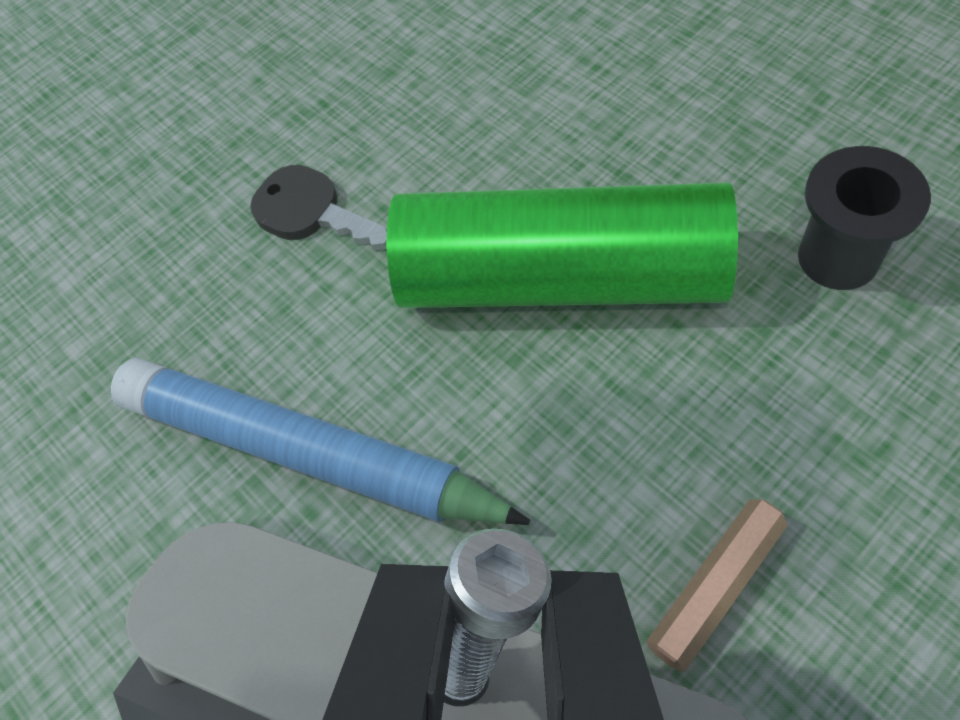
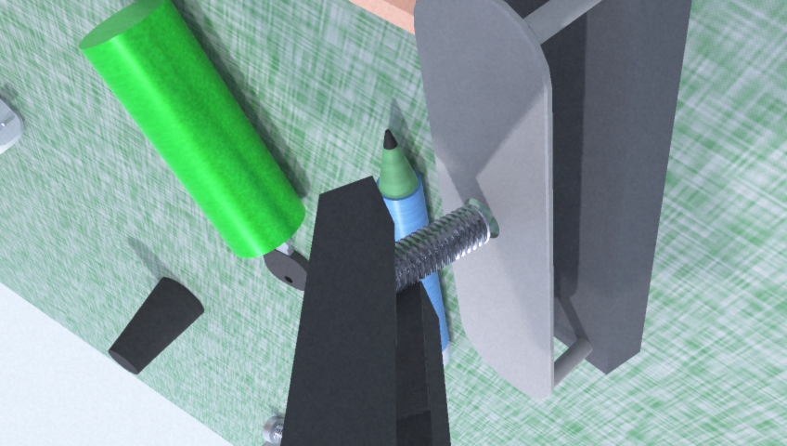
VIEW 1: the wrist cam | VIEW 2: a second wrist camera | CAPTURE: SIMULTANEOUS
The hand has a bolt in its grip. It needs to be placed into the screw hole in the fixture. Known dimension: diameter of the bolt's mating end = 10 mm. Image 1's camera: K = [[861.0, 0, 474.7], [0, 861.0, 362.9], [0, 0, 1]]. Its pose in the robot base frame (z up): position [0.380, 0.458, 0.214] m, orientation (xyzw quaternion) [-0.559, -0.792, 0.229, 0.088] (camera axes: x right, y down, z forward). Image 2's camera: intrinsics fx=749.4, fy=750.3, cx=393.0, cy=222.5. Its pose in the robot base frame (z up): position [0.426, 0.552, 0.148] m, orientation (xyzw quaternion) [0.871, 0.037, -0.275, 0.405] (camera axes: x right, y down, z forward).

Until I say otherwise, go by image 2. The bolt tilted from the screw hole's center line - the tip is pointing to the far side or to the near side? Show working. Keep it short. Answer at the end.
If it were straight, the bolt would be seen about 64° from end-on
It's seen about 58° from end-on
Its back end leans 64 - 58 = 6° to the near side, so its tip points to the far side
Answer: Far side
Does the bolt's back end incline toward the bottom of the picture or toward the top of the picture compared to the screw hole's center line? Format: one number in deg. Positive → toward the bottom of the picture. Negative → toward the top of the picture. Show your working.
Tip at [476, 223]
20 mm back along its center line: [404, 262]
If it were straight, that would be at [410, 277]
The difference has a component of 14.6 px toward the top of the picture
At about 4.78 px/mm, that's 14.6 / 4.78 = 3.1 mm
Its back end leans asin(3.1 / 20) = 9° that way, so its tip points toward the bottom of the picture
Answer: -9
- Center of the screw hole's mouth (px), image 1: [459, 677]
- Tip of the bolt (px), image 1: [459, 673]
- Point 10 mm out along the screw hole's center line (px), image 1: [458, 652]
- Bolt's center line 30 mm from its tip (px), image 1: [492, 592]
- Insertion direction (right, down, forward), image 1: [0.00, 0.69, 0.72]
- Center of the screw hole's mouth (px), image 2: [481, 218]
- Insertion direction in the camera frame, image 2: [0.74, -0.57, 0.36]
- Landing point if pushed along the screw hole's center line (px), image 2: [482, 218]
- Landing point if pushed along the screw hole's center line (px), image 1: [459, 678]
